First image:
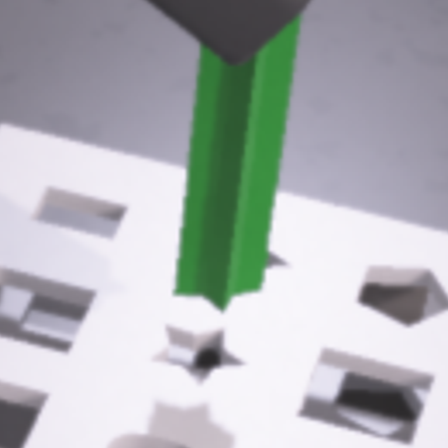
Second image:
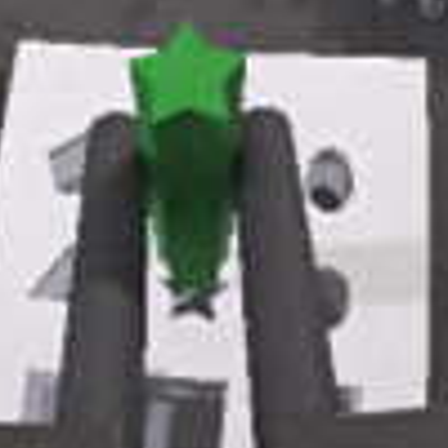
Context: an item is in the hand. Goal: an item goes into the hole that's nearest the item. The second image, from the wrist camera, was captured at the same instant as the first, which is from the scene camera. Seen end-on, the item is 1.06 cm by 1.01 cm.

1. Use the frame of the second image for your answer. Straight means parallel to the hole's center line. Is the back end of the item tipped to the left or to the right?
right
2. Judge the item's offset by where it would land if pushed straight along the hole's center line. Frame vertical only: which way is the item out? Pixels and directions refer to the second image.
Toward the top
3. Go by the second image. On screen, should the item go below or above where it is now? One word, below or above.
below
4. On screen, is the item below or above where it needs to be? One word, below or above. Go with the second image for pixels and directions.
above
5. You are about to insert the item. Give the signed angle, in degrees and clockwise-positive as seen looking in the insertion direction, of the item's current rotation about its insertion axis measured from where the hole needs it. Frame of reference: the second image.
-6°
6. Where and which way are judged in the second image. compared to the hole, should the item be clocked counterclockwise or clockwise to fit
clockwise
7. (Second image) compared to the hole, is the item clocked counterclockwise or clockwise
counterclockwise
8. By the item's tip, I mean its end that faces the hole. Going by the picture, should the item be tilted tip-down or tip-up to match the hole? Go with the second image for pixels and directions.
tip-down
